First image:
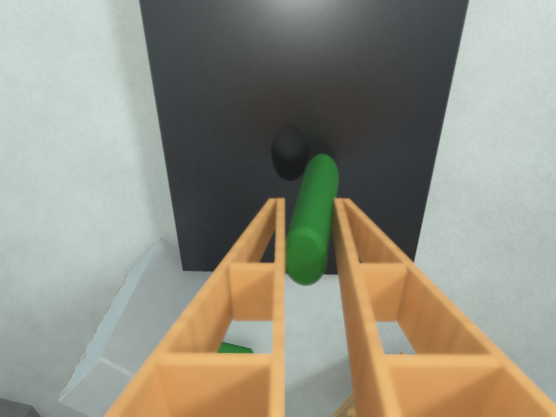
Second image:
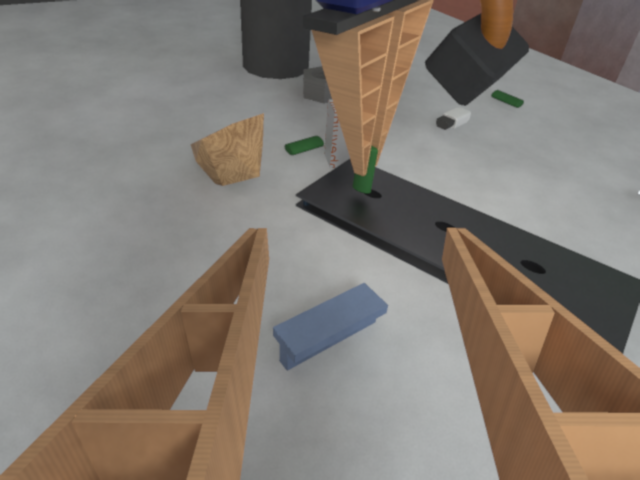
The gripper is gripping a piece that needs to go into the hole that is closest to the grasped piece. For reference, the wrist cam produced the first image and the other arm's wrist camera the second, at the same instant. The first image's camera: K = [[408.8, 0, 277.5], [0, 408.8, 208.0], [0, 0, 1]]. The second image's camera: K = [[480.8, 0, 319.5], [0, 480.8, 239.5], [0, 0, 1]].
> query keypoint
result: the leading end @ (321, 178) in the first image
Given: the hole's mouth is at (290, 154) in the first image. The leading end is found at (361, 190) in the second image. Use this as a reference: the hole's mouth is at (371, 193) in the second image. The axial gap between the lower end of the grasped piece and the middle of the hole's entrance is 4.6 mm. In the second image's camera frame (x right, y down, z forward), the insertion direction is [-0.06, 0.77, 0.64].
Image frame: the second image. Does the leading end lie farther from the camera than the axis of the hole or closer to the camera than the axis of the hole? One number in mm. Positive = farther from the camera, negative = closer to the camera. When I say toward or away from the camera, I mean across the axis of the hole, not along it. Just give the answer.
-5

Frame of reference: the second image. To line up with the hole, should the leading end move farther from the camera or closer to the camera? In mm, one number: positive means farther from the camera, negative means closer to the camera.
5

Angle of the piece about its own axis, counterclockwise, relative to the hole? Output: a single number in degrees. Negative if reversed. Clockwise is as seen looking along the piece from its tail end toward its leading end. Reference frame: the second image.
0

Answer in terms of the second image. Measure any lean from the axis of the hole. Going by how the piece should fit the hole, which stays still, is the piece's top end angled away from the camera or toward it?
The top end is angled 9 degrees away from the camera.

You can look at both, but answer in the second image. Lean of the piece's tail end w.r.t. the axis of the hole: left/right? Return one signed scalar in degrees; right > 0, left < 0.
2

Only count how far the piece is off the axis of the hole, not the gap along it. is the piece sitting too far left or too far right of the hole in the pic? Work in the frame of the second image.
too far left

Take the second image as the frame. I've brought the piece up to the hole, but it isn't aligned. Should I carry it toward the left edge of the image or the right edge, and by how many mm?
The right edge, 8 mm

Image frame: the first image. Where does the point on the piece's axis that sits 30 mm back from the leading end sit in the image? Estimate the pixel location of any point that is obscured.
(304, 256)

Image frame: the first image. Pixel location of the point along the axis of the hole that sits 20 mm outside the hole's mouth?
(288, 192)

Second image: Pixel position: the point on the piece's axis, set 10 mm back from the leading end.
(363, 176)

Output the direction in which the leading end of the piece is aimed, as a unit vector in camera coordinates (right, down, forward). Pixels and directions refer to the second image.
[-0.11, 0.85, 0.52]

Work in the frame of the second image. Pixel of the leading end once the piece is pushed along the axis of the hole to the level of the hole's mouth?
(360, 195)

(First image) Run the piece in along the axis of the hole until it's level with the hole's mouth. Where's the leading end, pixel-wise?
(321, 169)

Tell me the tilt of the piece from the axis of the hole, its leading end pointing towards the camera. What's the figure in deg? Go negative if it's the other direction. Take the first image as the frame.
2
